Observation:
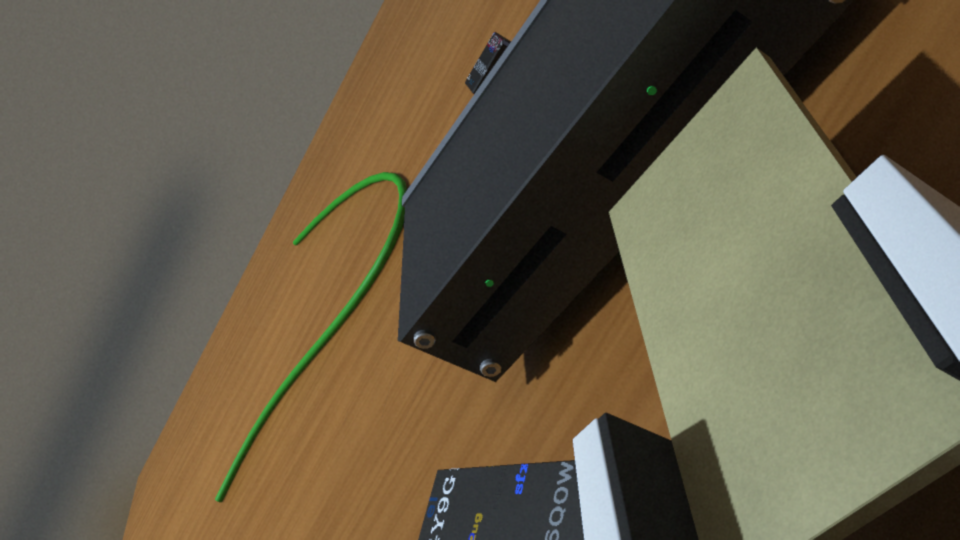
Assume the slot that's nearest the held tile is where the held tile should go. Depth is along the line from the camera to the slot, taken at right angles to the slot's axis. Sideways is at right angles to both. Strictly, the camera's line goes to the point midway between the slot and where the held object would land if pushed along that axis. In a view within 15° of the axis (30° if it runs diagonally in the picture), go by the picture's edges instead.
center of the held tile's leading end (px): (683,139)
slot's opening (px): (669,101)
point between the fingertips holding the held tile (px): (765,348)
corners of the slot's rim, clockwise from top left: (735,9), (753,21), (612,182), (596,172)
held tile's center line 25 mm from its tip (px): (715,207)
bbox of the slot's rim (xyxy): [596, 9, 753, 182]
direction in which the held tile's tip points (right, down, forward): [-0.04, -0.63, 0.78]
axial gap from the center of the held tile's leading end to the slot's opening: 1.61 cm
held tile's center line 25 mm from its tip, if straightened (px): (715,208)
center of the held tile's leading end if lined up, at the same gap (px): (686,138)
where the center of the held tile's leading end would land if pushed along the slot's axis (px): (667,102)
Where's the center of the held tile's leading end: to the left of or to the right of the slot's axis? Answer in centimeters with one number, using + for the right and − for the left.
-0.06
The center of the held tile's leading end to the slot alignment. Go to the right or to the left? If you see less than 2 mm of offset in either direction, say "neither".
neither
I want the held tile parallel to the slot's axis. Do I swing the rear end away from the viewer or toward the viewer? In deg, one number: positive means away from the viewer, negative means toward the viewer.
0
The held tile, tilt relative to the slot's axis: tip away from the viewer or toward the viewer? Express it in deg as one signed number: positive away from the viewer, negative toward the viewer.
0
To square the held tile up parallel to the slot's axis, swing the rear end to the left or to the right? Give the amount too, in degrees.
0 degrees
